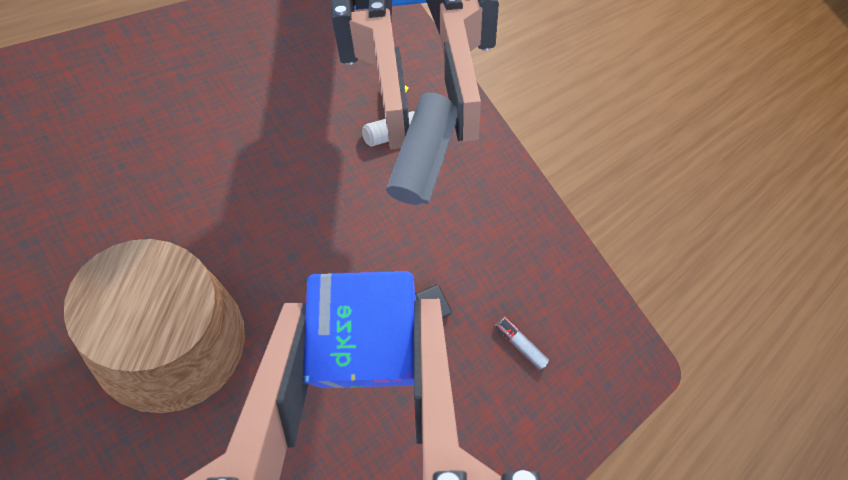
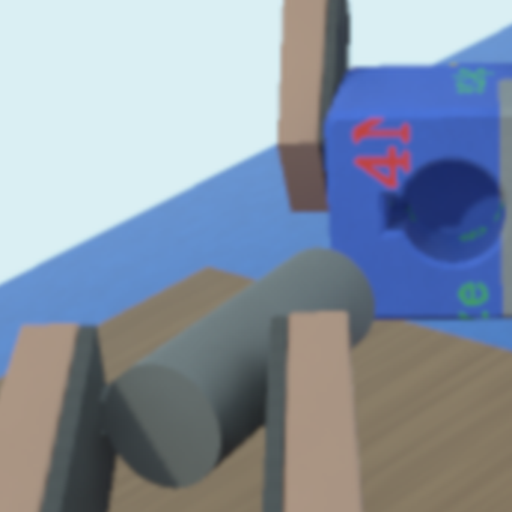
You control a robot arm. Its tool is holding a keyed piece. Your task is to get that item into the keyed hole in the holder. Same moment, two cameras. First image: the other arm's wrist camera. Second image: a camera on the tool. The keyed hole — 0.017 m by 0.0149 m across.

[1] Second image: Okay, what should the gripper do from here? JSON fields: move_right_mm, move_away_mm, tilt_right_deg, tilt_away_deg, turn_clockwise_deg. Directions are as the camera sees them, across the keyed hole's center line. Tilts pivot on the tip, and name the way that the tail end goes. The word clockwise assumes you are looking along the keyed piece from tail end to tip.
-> {"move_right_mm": 14.2, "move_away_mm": -4.0, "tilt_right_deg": 19, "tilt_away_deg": -4, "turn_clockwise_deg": 0}
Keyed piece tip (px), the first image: (404, 195)
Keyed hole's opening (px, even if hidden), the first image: (360, 284)
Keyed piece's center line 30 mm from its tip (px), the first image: (430, 122)
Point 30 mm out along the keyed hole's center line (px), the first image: (361, 198)
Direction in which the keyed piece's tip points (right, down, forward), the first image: [-0.30, 0.90, -0.30]
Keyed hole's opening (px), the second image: (452, 214)
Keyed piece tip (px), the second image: (325, 299)
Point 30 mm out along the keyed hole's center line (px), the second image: (446, 287)
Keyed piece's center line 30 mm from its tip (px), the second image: (202, 395)
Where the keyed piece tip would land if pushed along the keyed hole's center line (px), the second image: (347, 221)
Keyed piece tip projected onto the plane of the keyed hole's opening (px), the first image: (405, 283)
